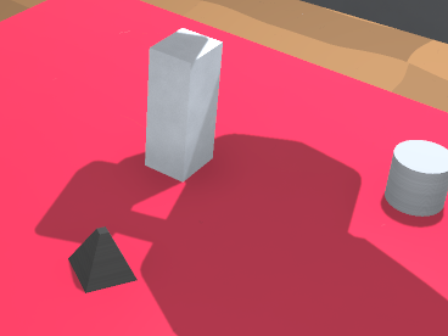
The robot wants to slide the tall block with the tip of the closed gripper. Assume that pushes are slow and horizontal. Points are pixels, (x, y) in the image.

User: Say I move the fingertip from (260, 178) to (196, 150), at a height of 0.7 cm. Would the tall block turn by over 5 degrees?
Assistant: Yes.
